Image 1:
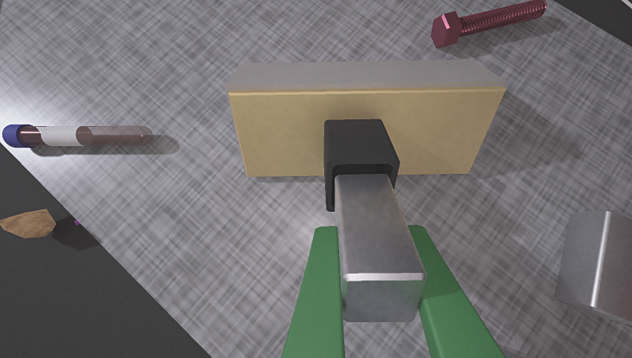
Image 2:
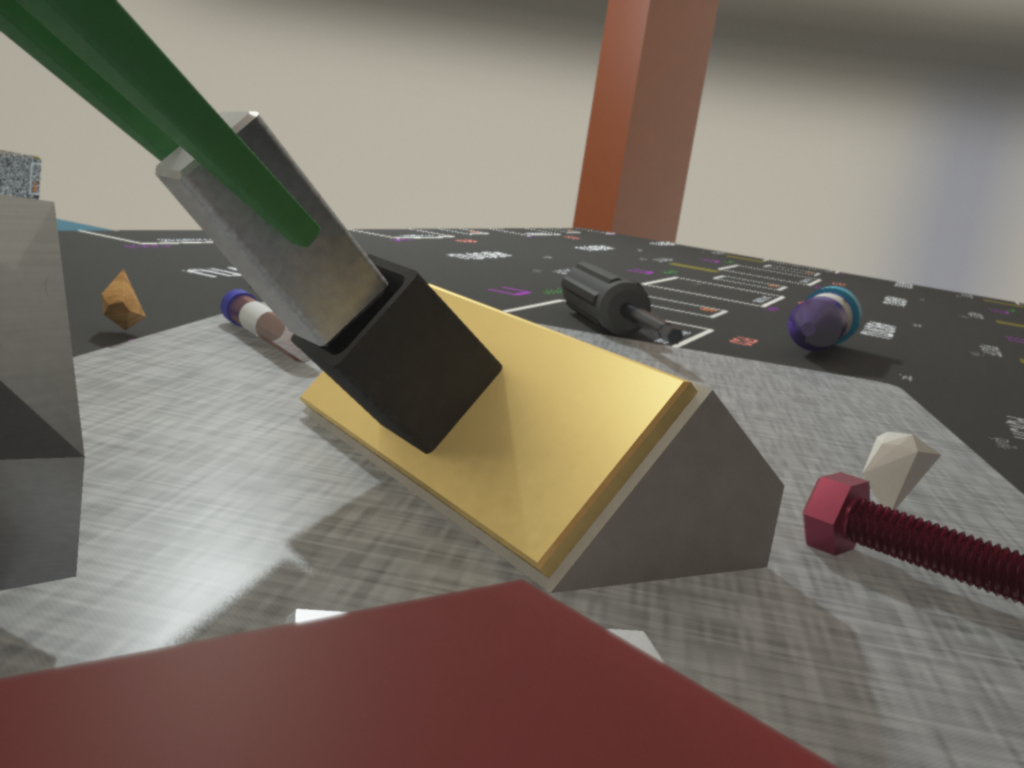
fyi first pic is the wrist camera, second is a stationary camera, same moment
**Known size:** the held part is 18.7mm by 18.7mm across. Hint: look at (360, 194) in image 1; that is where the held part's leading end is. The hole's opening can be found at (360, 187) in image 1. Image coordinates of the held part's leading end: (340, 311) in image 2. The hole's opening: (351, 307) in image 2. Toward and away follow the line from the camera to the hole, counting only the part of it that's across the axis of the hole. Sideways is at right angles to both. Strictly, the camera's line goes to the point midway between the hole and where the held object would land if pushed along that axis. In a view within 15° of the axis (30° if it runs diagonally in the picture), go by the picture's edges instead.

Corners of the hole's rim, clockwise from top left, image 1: (332, 164), (394, 163), (385, 207), (330, 208)
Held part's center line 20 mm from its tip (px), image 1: (368, 232)
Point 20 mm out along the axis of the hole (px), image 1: (369, 229)
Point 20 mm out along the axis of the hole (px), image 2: (285, 239)
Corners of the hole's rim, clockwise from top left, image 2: (364, 260), (409, 277), (337, 358), (297, 334)
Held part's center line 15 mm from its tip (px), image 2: (295, 255)
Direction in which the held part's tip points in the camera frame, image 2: [0.51, 0.69, 0.51]
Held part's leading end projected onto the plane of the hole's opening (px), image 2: (344, 314)
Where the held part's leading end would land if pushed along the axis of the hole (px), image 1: (359, 192)

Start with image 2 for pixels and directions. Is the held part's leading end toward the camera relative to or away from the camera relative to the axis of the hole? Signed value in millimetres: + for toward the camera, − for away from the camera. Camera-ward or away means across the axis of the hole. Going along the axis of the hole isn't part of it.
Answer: 0.3

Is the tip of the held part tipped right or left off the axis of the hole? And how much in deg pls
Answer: 6 degrees left

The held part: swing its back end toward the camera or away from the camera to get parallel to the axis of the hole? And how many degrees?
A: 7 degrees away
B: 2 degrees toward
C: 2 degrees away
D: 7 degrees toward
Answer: B

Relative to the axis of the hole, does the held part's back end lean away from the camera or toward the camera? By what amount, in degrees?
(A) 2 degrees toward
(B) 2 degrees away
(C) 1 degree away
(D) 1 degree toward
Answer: B
